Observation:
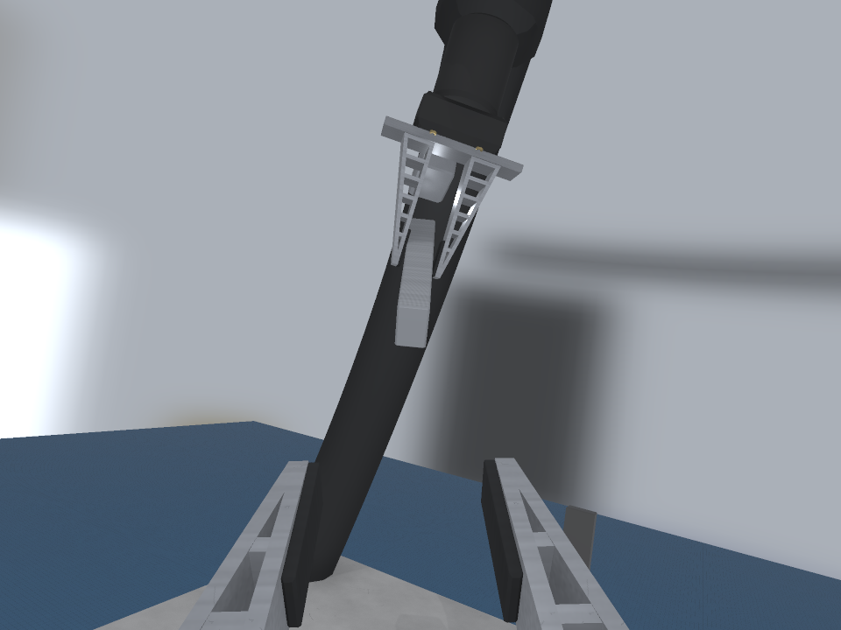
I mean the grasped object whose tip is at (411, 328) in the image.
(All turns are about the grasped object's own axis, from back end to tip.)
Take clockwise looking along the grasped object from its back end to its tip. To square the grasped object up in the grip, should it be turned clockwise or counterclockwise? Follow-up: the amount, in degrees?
Counterclockwise, 14.1°
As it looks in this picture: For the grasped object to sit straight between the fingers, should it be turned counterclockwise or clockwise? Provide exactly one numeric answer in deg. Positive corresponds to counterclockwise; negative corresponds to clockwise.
-14.1
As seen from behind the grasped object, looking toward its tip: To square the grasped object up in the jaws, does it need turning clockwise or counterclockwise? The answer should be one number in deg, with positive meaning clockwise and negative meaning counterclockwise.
-14.1
